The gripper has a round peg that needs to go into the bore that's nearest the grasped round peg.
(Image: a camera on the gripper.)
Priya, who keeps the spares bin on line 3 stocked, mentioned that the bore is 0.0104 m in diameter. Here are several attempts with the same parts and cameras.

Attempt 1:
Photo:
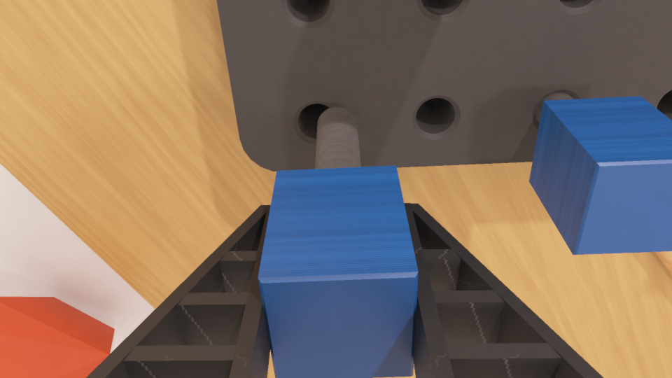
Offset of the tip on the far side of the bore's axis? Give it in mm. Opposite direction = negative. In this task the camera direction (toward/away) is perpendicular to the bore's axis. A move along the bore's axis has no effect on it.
-2.3

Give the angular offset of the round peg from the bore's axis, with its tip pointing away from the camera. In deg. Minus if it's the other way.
0

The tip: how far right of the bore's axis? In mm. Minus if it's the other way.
+5.2

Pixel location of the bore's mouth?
[317, 123]

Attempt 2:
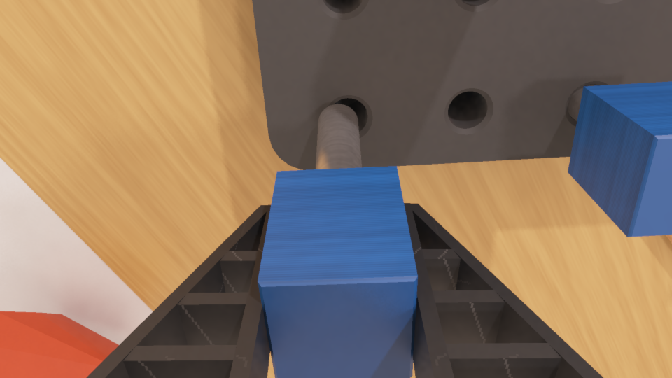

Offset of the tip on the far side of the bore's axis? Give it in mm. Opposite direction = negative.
-1.0

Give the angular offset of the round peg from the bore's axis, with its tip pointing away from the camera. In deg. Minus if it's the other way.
-5

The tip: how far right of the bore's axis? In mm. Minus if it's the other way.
-2.6

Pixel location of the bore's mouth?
[348, 118]

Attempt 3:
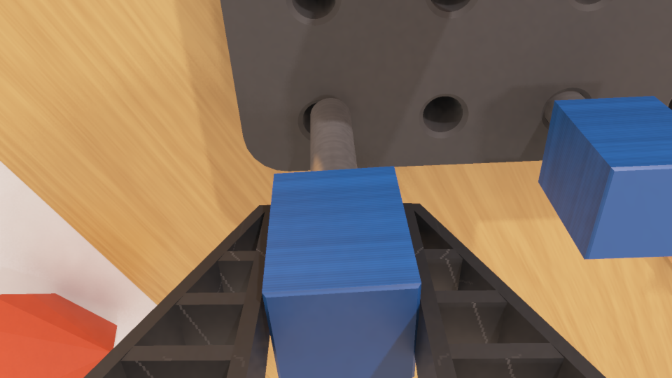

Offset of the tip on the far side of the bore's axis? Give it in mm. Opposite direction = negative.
-3.5

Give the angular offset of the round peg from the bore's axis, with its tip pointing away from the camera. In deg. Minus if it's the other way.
-2

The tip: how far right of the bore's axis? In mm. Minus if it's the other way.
+2.0

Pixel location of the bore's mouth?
[322, 122]
